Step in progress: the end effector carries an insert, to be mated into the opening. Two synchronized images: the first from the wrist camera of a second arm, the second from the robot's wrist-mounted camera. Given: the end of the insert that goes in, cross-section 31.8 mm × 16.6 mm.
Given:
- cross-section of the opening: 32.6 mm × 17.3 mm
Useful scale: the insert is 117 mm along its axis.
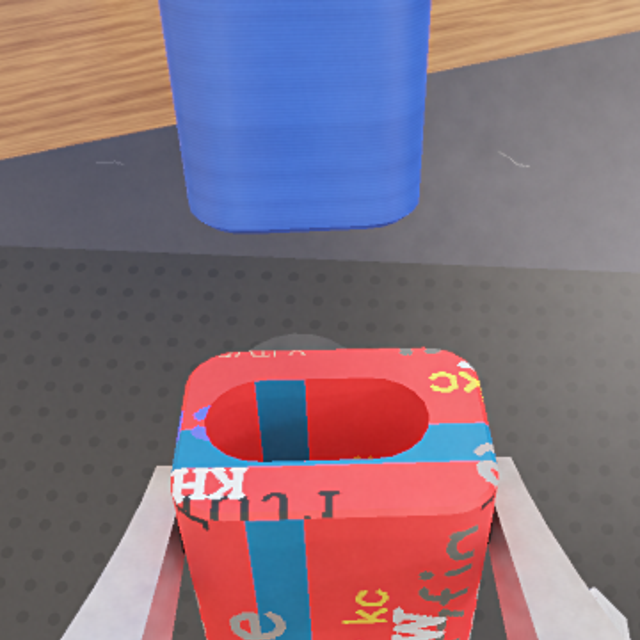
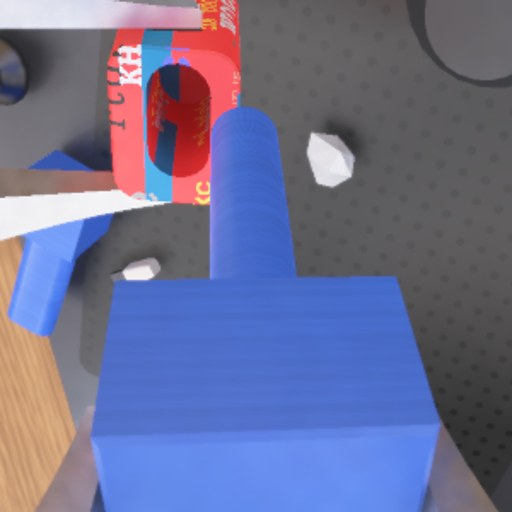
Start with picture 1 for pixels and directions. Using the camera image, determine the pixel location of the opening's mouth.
[317, 417]

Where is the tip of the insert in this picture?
[305, 205]

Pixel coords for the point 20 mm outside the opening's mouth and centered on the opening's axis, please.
[312, 303]

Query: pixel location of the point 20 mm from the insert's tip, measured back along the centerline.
[299, 55]

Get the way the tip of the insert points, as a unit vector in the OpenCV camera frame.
[-0.02, 0.71, 0.70]

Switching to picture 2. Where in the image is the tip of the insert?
[244, 165]

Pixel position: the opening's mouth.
[178, 123]

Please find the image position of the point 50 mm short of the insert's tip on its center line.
[251, 278]

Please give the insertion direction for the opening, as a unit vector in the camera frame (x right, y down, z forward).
[-0.09, -0.67, 0.74]

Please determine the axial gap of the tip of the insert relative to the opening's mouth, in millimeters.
24.0 mm

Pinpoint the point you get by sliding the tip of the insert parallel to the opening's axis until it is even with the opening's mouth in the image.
[243, 125]

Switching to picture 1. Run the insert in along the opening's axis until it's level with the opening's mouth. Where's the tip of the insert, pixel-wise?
[312, 342]

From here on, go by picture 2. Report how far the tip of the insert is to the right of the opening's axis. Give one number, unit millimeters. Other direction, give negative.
+17.6

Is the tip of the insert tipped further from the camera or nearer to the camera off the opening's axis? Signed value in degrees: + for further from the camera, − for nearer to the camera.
0

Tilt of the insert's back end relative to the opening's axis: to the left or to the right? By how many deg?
Right, 1 deg

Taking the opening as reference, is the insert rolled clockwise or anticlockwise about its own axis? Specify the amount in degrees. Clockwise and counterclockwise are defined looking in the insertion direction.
Anticlockwise, 4 deg

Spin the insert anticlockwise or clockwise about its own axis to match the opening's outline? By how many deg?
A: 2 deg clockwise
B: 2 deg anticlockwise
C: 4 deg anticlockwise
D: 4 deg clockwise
D

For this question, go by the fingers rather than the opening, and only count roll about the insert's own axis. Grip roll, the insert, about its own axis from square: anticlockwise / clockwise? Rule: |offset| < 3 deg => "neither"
neither

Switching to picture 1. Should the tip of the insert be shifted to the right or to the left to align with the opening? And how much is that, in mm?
Right, 0.3 mm
